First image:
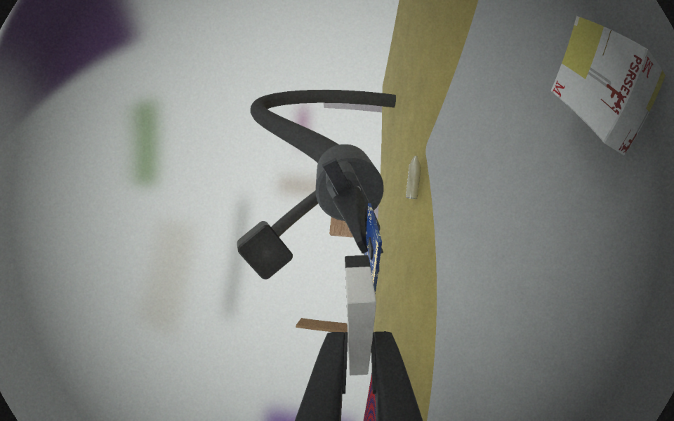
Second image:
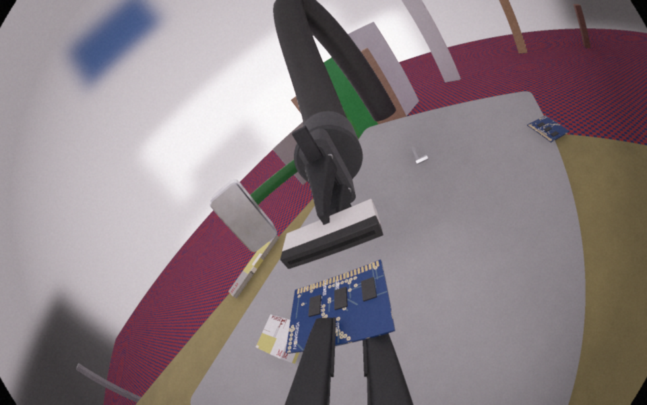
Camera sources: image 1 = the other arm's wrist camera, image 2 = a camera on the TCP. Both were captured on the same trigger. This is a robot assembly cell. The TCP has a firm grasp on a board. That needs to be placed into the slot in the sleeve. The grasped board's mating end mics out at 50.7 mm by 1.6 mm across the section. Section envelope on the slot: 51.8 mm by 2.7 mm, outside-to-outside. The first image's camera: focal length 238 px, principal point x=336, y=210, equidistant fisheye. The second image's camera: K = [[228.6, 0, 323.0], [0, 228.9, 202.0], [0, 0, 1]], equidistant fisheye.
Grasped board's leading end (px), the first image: x=375, y=283
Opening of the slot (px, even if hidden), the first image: x=356, y=303
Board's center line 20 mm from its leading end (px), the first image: x=370, y=258
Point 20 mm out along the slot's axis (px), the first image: x=353, y=274
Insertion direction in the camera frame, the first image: [0.01, 0.46, -0.89]
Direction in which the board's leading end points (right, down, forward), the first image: [0.01, 0.46, -0.89]
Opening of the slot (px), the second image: x=329, y=249
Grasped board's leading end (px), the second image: x=335, y=277
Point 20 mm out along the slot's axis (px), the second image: x=328, y=278
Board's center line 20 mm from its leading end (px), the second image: x=335, y=309
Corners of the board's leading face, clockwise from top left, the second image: x=295, y=289, x=379, y=259, x=380, y=261, x=297, y=290
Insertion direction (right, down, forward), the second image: [0.04, -0.51, 0.86]
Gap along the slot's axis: 11.2 mm
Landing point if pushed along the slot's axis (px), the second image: x=335, y=261
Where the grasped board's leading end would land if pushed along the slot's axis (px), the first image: x=378, y=300
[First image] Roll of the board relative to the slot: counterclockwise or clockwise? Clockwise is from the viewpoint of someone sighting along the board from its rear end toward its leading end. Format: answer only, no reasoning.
Counterclockwise
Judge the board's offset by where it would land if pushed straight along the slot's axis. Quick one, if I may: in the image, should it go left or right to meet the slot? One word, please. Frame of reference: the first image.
left
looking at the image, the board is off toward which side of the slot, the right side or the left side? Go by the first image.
the right side
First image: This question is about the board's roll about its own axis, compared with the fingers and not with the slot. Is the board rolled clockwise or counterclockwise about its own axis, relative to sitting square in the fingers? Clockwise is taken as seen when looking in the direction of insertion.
Counterclockwise
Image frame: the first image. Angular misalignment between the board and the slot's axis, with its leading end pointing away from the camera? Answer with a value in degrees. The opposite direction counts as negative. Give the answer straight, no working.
0
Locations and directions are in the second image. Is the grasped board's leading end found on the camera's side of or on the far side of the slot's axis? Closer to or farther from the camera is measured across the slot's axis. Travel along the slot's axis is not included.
Far side
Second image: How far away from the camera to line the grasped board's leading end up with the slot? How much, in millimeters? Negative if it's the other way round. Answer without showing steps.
-9.5
